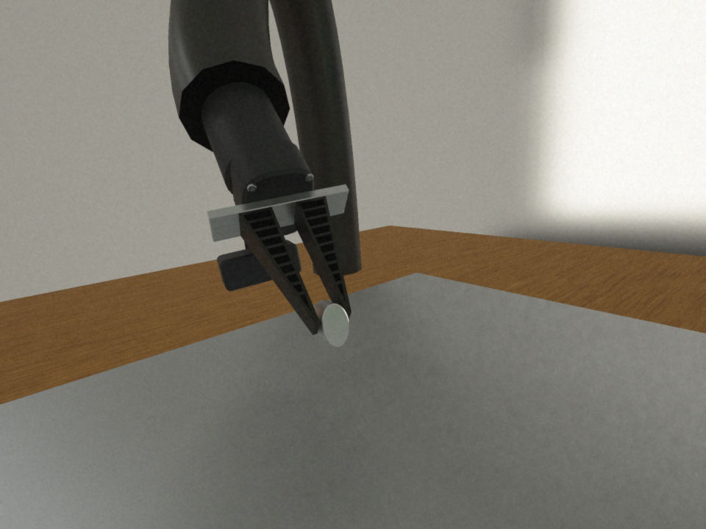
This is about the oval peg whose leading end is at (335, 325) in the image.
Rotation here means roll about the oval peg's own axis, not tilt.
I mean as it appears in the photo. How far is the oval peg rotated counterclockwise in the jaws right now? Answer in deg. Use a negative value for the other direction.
-8
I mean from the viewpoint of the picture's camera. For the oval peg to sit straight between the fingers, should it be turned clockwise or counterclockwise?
Counterclockwise
